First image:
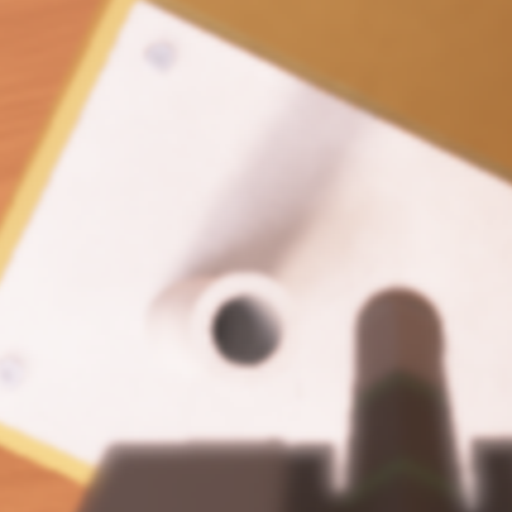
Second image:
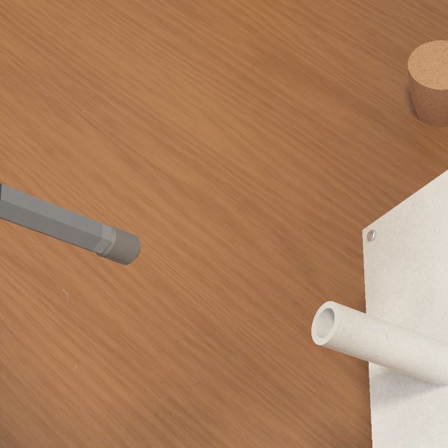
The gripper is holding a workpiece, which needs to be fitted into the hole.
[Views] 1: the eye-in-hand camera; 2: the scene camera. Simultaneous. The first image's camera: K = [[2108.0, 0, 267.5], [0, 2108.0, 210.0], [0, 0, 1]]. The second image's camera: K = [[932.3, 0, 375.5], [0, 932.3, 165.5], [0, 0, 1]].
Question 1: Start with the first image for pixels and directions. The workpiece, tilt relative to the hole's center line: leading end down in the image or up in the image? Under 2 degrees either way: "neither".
Up

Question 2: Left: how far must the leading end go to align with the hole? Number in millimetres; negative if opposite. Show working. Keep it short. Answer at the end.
Leading end at (398, 328), hole at (246, 330)
Gap along the axis ≈ 54.8 mm
Pushed straight in, it lands at (276, 323)
Its miss has a component of 29.7 px right
Scale that way ≈ 9.43 px/mm
Offset = 29.7 / 9.43 = 3.1 mm
Answer: +3.1

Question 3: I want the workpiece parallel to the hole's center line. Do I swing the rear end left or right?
Right
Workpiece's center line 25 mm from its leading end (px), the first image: (400, 388)
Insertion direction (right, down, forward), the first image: [-0.17, 0.05, 0.98]
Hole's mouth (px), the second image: (325, 322)
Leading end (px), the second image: (132, 251)
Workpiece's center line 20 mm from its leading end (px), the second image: (61, 224)
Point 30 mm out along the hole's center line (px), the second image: (227, 288)
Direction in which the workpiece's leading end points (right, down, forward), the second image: [0.57, 0.36, 0.74]
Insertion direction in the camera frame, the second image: [0.76, 0.37, 0.54]
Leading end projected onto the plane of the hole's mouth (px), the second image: (320, 317)
